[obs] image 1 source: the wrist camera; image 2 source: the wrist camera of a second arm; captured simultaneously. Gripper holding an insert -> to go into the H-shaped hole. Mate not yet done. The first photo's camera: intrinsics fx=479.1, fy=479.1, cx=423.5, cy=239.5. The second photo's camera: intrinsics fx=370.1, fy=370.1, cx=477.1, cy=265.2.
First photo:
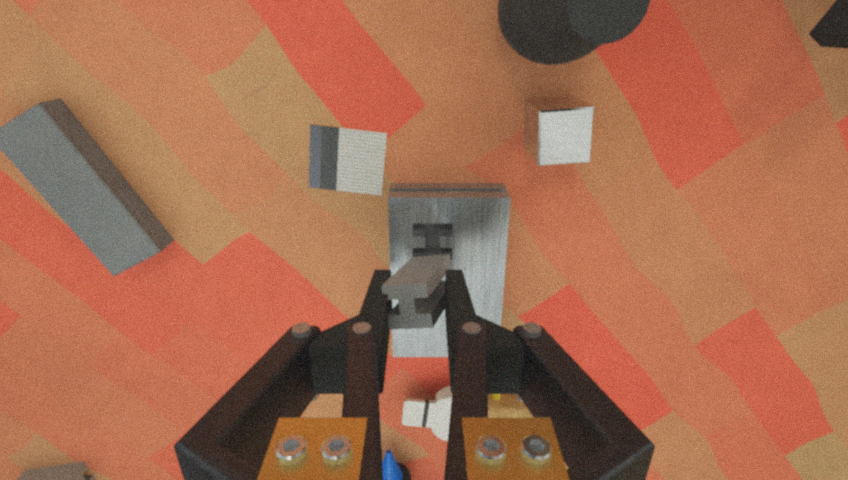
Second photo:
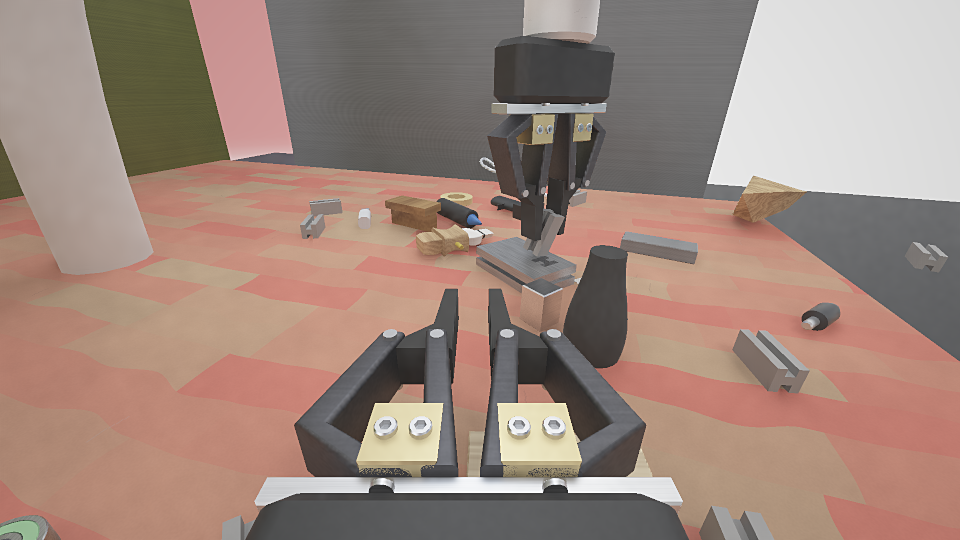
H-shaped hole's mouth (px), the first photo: (432, 242)
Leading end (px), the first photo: (433, 274)
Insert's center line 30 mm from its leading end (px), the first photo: (408, 305)
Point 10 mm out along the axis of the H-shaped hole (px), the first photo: (433, 254)
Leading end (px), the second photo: (534, 251)
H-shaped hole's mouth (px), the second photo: (544, 261)
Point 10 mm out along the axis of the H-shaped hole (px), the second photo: (546, 248)
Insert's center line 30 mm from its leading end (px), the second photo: (551, 214)
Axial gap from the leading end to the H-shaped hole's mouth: 3.9 mm
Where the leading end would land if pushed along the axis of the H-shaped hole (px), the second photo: (534, 256)
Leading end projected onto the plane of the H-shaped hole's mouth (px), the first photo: (433, 269)
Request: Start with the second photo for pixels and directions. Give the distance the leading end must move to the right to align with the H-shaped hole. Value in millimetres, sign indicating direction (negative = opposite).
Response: 7.8
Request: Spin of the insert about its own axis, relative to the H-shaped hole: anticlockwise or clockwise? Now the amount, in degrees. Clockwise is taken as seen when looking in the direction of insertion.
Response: Anticlockwise, 11 degrees
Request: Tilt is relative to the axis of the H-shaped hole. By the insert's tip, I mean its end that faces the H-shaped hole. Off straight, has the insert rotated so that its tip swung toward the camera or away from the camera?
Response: Toward the camera
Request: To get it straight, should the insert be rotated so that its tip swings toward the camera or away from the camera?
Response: Away from the camera
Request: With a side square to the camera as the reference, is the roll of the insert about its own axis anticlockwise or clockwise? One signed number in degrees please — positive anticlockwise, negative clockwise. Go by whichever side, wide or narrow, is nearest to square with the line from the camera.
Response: -28
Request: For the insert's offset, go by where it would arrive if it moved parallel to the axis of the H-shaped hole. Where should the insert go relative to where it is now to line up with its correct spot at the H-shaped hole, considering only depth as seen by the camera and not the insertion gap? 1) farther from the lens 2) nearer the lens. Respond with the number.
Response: 2
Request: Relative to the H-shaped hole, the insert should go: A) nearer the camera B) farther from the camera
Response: A
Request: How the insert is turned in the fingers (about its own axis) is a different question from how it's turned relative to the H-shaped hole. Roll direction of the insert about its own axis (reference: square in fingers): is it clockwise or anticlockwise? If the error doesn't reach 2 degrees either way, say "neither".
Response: Anticlockwise
